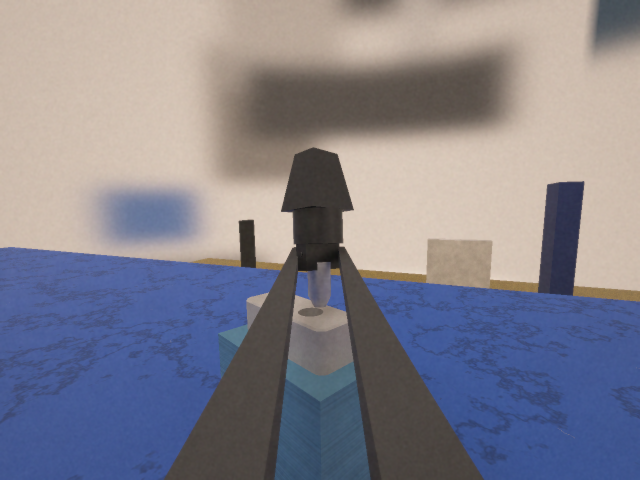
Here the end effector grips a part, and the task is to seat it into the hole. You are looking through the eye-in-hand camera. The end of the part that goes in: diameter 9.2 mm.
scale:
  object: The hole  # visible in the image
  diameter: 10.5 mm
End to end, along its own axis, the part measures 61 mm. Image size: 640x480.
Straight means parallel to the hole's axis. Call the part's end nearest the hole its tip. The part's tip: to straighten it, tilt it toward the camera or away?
Away, by 9°.
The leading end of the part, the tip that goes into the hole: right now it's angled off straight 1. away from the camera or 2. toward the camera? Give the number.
2
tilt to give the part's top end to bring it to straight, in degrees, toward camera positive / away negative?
+9°
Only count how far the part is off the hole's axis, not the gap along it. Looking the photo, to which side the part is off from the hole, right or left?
Right
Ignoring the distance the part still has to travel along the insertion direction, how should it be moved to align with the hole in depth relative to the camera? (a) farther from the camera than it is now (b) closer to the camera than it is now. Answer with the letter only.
a
